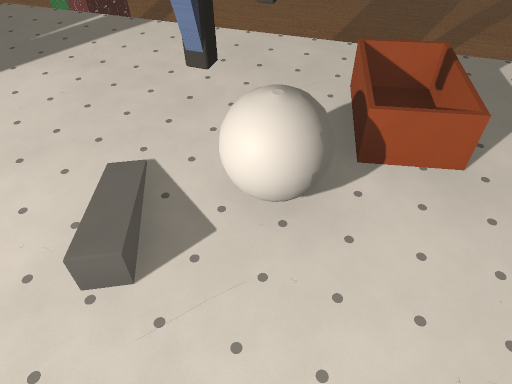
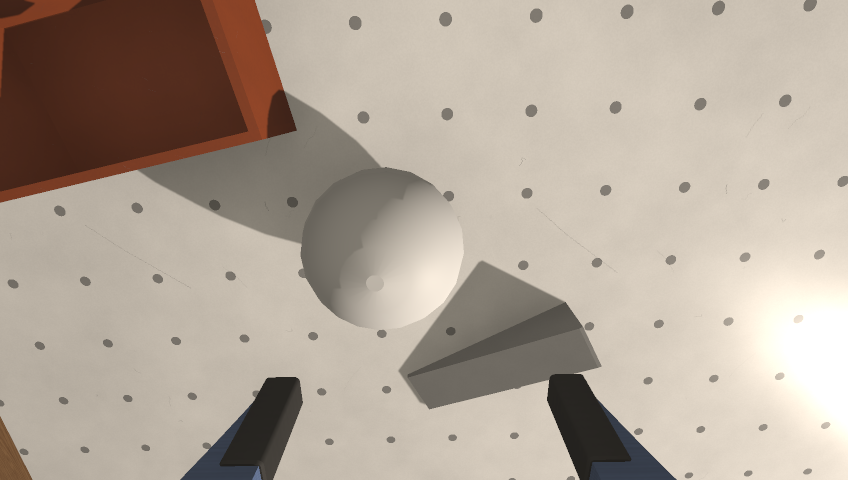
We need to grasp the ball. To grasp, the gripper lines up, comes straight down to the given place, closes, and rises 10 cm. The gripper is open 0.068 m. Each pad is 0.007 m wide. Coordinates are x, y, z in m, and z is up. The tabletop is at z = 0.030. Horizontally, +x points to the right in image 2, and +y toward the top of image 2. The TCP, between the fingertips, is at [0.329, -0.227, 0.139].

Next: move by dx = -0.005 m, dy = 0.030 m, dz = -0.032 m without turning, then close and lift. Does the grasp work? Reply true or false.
false

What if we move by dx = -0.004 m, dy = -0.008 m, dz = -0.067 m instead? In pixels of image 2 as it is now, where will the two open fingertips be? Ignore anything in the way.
[337, 300] and [491, 298]

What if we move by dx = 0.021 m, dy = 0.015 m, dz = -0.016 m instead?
[381, 313] and [606, 311]

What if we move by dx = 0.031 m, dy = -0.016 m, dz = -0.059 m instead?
[417, 325] and [574, 323]

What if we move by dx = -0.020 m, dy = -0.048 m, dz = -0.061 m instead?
[306, 382] and [453, 380]

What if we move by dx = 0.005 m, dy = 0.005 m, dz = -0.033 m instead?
[341, 314] and [535, 312]

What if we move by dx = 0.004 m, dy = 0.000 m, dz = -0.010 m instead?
[325, 367] and [552, 365]

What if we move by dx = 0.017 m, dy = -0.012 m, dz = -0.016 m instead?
[373, 387] and [582, 385]

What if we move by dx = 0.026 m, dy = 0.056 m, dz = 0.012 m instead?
[387, 205] and [726, 202]
